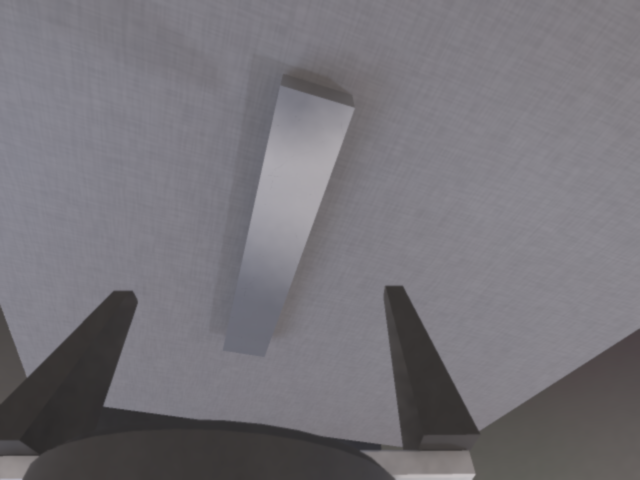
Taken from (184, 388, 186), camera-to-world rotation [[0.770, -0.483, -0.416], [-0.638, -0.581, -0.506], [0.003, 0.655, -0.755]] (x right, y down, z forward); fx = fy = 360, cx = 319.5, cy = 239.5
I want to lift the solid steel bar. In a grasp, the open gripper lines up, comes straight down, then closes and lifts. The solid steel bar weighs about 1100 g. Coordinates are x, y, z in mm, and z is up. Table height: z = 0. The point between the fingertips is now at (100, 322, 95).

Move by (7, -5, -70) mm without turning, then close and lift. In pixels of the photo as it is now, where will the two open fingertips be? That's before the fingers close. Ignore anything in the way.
(202, 191) and (382, 187)

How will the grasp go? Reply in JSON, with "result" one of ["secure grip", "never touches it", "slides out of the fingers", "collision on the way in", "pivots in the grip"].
{"result": "never touches it"}

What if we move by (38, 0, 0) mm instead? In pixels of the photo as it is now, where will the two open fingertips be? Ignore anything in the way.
(197, 248) and (479, 242)

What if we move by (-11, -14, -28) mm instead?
(172, 273) and (373, 269)

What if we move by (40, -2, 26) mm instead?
(184, 310) and (522, 304)
